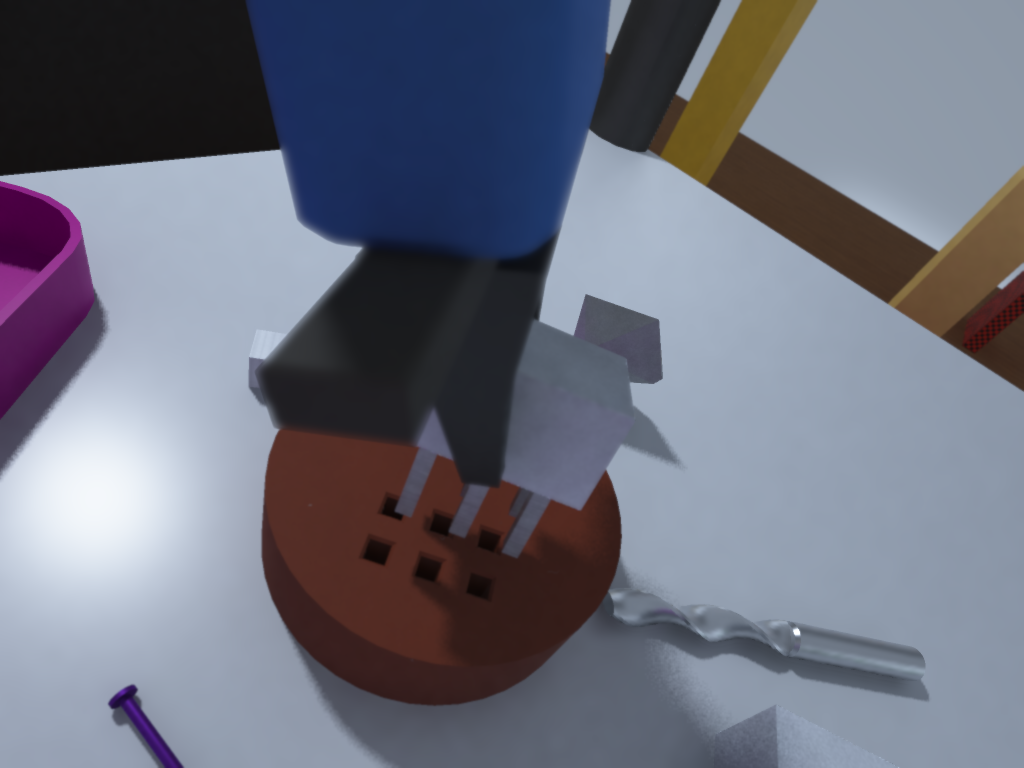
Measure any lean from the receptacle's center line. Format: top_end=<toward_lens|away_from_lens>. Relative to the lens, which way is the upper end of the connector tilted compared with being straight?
top_end=away_from_lens
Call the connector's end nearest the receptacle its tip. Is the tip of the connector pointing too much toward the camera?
Yes
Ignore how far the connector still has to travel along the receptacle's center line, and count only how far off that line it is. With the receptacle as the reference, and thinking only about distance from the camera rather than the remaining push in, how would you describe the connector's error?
Further from the camera than the target
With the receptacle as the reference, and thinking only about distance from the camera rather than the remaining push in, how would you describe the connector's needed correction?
Closer to the camera
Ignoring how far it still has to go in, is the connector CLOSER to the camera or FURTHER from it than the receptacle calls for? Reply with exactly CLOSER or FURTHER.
FURTHER
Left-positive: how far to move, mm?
2 mm
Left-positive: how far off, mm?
-2 mm
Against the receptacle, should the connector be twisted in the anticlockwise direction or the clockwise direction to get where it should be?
anticlockwise
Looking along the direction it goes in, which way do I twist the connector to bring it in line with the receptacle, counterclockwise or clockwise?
Twist it 2.0° counterclockwise.
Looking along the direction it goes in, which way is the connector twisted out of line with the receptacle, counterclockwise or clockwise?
It's twisted 2.0° clockwise out of line.
